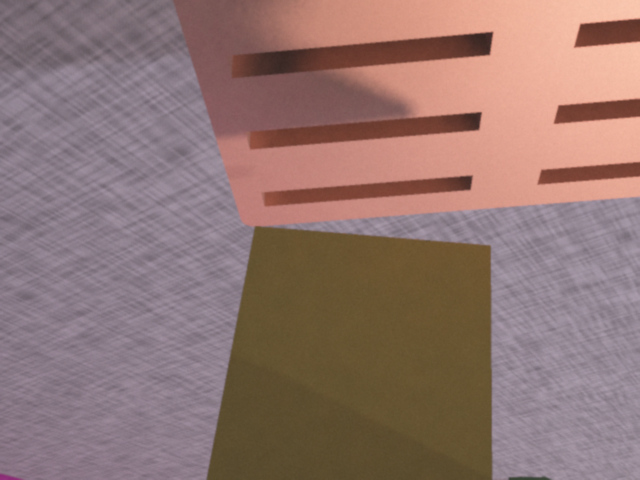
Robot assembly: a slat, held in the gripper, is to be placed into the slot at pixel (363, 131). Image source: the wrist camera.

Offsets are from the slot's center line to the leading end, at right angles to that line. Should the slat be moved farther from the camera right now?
No

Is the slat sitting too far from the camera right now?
Yes

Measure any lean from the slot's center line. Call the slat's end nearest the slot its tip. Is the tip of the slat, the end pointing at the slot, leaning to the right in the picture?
Yes

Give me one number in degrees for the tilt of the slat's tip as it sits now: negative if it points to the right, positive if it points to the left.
-9°

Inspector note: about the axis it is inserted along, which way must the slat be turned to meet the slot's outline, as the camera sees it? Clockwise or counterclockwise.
counterclockwise

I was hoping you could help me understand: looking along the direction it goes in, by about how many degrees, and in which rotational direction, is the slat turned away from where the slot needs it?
3° clockwise

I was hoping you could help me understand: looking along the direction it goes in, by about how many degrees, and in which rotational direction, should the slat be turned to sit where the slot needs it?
3° counterclockwise
